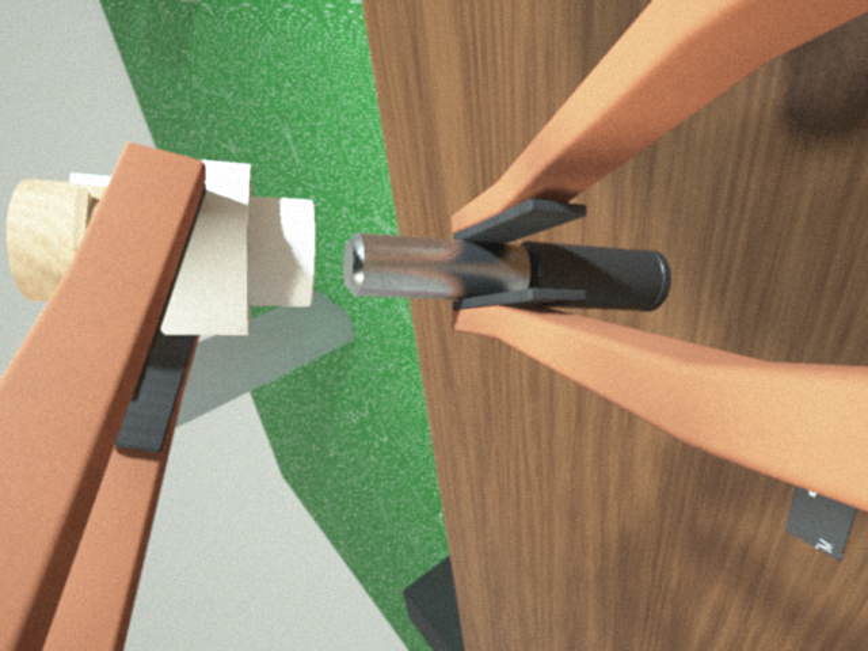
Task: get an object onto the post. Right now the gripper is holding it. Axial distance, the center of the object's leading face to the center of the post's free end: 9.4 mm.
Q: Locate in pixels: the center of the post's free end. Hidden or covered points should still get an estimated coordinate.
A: [348, 264]

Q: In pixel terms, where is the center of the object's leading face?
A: [310, 254]

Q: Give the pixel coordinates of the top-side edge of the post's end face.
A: [349, 240]

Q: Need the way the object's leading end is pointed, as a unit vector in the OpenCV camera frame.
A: [0.96, 0.01, 0.29]

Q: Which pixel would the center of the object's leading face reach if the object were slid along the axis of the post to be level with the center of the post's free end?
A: [353, 256]

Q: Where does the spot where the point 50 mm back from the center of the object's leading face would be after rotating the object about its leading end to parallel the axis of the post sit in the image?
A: [43, 237]

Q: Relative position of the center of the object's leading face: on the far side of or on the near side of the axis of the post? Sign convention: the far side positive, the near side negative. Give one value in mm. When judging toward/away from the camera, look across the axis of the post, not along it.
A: -5

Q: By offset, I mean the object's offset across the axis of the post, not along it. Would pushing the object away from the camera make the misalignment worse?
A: No

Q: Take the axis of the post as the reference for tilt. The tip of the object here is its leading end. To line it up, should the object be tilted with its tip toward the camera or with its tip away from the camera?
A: Tilt it 4° with its tip away from the camera.
